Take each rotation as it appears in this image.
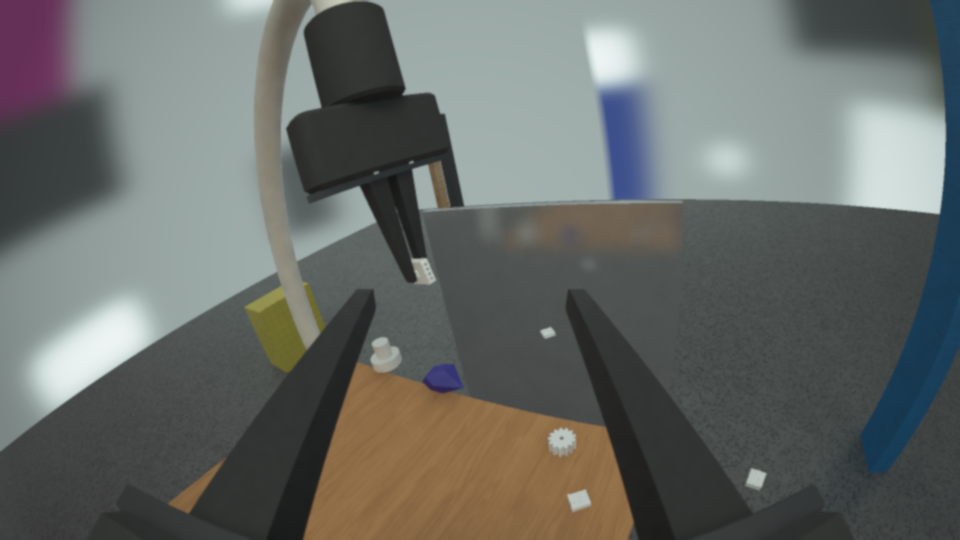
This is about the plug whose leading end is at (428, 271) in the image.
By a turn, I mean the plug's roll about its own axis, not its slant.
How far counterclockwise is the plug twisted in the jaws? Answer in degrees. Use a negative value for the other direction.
5

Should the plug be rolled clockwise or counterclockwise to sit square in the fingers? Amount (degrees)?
Clockwise, 5°
